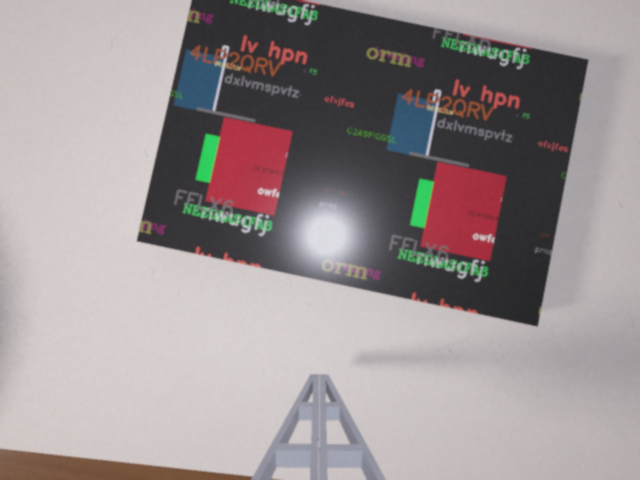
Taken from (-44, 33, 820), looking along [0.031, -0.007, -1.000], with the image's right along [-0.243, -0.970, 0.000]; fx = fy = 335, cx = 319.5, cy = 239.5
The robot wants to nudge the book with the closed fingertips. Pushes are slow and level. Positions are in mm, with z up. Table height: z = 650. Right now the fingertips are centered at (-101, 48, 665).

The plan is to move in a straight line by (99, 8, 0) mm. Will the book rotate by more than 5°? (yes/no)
yes

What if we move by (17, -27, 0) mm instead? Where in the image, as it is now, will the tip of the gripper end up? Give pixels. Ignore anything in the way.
(367, 329)

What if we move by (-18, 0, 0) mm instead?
(328, 417)
